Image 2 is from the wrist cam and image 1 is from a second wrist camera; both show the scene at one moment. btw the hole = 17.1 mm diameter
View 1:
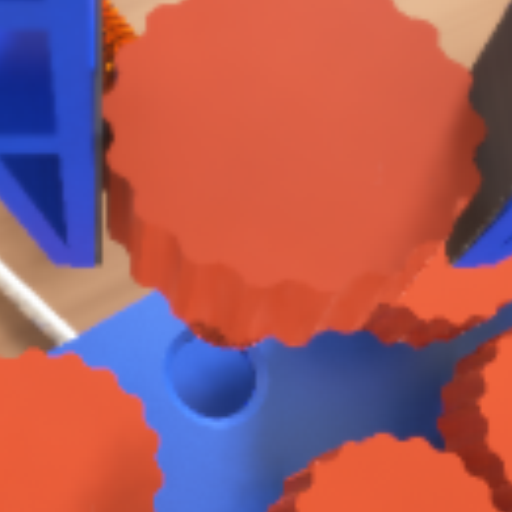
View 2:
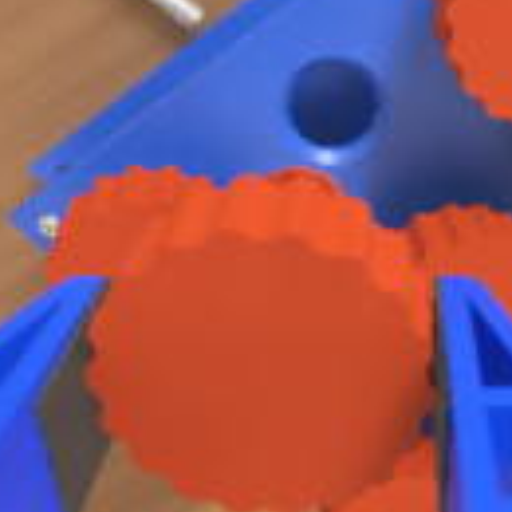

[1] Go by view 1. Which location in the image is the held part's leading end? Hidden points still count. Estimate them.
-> [229, 302]

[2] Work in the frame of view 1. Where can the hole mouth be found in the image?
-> [216, 373]

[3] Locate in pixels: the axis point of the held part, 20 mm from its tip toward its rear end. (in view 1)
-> [251, 239]

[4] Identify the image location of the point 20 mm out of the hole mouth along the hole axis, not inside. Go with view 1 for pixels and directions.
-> [247, 342]

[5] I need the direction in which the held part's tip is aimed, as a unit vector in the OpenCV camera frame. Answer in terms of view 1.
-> [0.00, 0.34, 0.94]

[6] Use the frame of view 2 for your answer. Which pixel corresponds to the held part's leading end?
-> [300, 213]

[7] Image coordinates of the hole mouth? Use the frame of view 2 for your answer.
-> [333, 112]

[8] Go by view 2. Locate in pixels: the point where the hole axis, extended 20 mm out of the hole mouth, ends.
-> [345, 156]

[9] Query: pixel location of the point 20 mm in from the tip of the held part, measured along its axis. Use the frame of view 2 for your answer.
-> [286, 275]

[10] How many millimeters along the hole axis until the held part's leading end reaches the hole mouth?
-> 39 mm

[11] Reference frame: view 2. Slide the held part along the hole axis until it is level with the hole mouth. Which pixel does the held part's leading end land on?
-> [286, 115]

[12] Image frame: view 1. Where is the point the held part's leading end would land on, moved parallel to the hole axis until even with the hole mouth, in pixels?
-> [170, 372]

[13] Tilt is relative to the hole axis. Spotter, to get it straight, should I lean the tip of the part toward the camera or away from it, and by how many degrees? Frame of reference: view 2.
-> Toward the camera, 4.5°

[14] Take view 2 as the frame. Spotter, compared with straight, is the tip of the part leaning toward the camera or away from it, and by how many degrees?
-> Away from the camera, 4.5°

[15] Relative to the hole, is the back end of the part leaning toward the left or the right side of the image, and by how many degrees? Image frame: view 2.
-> Toward the left side, 8.0 degrees

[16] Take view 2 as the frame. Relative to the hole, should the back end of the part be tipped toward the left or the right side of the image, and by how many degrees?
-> Toward the right side, 8.0 degrees

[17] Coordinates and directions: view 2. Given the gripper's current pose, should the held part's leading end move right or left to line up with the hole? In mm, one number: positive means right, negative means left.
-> +9

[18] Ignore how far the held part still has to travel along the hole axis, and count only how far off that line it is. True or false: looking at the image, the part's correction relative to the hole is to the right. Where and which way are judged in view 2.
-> True

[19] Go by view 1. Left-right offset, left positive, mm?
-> 9 mm

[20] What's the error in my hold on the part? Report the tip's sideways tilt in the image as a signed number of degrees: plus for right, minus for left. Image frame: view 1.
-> 8.6°

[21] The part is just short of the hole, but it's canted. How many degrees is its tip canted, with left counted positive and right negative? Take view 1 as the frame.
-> -8.6°
